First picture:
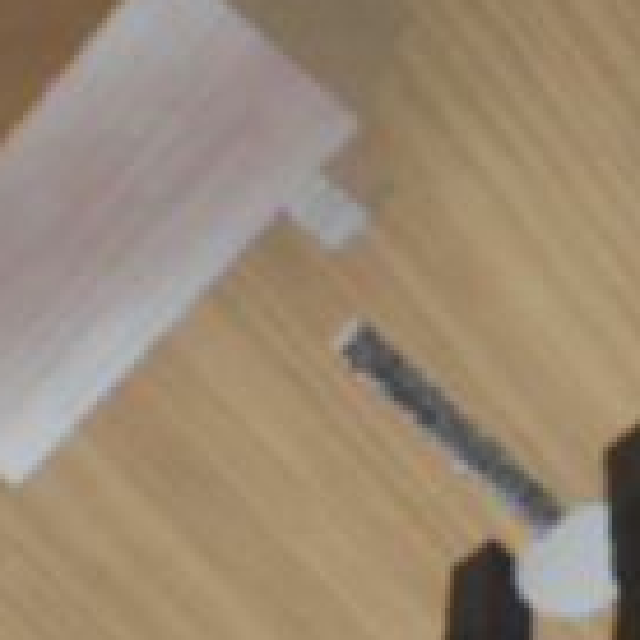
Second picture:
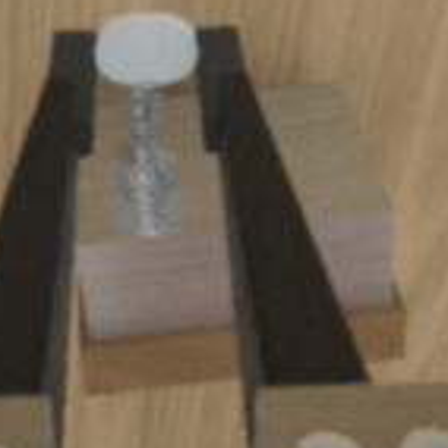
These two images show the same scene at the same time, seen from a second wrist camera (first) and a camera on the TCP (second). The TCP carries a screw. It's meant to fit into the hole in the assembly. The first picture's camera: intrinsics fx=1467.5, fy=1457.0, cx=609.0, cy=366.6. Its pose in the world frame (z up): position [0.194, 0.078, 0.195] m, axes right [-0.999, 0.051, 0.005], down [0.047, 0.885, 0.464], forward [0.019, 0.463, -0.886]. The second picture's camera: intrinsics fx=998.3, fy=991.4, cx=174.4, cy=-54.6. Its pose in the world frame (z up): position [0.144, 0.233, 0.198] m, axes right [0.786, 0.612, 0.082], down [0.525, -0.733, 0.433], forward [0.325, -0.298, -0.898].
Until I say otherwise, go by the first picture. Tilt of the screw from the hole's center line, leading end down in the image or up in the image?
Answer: up

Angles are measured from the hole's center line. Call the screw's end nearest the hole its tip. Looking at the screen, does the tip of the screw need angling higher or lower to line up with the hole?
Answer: Lower

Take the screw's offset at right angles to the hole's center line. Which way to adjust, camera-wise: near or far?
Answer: Far.

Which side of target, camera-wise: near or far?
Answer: Near.

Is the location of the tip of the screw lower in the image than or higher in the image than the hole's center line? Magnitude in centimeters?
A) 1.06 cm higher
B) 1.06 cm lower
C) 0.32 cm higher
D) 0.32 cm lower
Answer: B

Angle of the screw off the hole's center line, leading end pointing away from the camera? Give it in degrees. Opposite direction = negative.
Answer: -2
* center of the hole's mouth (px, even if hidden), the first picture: (361, 218)
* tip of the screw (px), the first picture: (343, 331)
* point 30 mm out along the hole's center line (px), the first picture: (549, 378)
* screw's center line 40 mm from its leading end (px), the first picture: (605, 574)
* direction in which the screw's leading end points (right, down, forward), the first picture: [-0.66, -0.67, -0.35]
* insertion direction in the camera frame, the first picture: [-0.71, -0.62, -0.33]
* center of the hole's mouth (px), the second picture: (142, 148)
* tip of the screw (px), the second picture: (150, 225)
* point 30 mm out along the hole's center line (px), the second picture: (127, 19)
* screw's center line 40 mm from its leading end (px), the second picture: (145, 29)
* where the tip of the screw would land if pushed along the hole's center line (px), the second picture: (151, 237)
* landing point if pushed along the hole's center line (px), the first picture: (323, 314)
